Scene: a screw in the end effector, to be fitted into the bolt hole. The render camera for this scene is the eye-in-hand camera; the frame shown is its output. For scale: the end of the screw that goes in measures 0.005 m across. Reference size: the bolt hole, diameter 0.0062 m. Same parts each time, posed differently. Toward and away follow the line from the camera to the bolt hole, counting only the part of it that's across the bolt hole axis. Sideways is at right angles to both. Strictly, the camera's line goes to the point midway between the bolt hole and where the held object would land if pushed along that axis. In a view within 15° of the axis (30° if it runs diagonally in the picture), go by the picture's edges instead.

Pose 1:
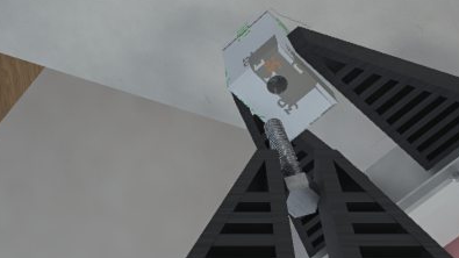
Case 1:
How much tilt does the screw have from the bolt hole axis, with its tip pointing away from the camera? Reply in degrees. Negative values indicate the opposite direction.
-1

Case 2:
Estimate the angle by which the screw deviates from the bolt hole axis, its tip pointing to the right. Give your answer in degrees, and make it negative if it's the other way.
-4

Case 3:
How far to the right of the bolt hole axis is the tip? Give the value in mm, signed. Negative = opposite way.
-3.9
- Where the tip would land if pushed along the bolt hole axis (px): (263, 85)

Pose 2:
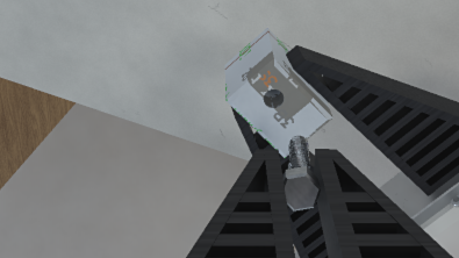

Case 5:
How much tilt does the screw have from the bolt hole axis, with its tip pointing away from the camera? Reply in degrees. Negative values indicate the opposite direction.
10

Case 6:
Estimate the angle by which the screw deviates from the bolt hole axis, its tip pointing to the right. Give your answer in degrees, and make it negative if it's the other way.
4

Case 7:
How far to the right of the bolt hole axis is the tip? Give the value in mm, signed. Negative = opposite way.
4.1
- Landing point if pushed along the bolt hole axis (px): (287, 98)

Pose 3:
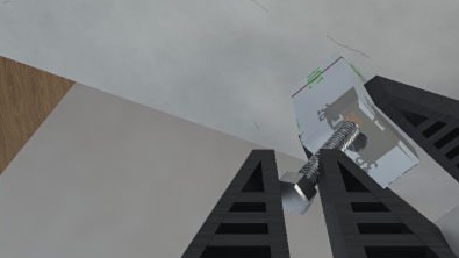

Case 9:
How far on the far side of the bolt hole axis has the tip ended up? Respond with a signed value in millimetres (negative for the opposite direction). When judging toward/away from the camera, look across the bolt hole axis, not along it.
-9.6

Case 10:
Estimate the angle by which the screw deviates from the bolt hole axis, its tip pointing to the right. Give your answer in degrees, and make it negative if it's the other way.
33

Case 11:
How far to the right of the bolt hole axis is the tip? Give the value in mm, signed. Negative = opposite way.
-0.1
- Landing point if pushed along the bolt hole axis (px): (345, 112)

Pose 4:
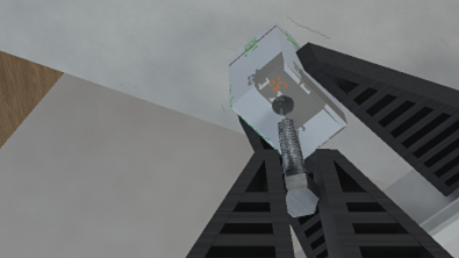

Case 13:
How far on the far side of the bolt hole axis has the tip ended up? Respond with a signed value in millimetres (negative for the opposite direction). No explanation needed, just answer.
0.0

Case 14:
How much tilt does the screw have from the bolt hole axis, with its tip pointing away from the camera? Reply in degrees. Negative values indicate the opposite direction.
0

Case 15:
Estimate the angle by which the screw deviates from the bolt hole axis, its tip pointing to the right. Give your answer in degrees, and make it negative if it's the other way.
0

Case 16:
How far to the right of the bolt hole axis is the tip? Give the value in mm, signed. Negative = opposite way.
0.0
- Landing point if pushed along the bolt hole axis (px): (283, 105)
